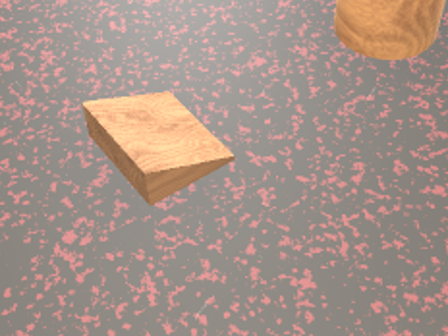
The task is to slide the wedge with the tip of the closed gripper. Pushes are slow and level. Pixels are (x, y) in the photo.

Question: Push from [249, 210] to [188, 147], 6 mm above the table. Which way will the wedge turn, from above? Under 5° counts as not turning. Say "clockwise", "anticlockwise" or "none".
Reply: anticlockwise
